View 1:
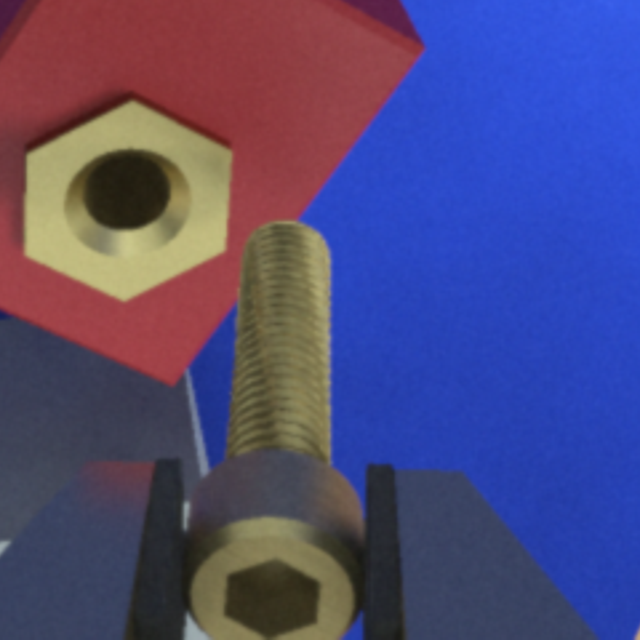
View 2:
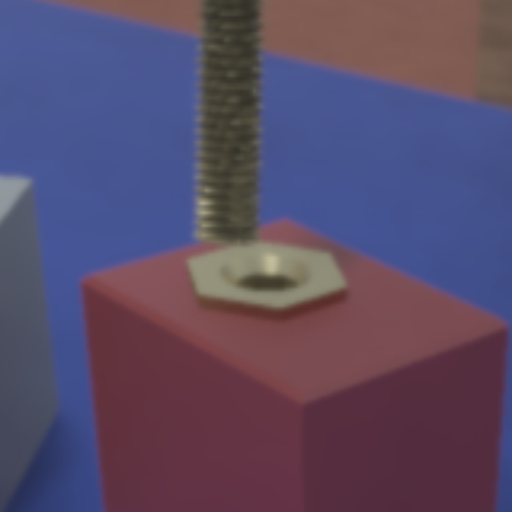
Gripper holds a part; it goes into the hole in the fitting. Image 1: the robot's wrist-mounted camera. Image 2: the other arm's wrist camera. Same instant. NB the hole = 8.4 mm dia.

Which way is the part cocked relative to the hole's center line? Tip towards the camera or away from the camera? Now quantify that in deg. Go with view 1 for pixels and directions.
away, 2°

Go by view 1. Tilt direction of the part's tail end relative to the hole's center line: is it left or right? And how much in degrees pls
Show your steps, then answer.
Tip at [286, 254]
30 mm back along its center line: [276, 495]
If it were straight, that would be at [352, 494]
The difference has a component of 74.5 px left
At about 13.88 px/mm, that's 74.5 / 13.88 = 5.4 mm
Its tail end leans asin(5.4 / 30) = 10° that way, so its tip points right
Answer: left, 10°

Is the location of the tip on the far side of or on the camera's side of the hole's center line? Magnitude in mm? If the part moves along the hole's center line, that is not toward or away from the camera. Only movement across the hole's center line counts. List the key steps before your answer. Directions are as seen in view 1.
View 1: tip at [286, 254], hole at [128, 203]
View 2: tip at [227, 239], hole at [266, 272]
Let g be the gap along the axis, d the offset away from view 1's camera, and s the offset to the right in view 1
s ≈ 13.3 mm
In view 1 it looks 6.4 mm out along the axis: 0.54 g + 0.84 d - 0.07 s = 6.4
In view 2 it looks 3.8 mm out along the axis: 0.92 g + 0.06 d - 0.38 s = 3.8
Solving: g = 9.5 mm, d = 2.7 mm
Answer: far side, 2.7 mm

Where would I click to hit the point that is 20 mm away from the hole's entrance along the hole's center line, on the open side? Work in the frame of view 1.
[144, 337]

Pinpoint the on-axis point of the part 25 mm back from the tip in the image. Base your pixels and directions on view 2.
[231, 13]

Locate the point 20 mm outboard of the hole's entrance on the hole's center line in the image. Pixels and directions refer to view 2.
[262, 116]

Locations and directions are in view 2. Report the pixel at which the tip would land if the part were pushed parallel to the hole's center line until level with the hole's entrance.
[230, 313]

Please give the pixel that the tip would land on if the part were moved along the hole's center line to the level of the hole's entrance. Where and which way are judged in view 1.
[270, 197]

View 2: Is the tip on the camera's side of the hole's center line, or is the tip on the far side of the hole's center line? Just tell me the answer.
camera's side

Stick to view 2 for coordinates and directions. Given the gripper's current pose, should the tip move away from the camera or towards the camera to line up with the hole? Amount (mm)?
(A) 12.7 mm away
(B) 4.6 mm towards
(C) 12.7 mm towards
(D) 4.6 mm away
A
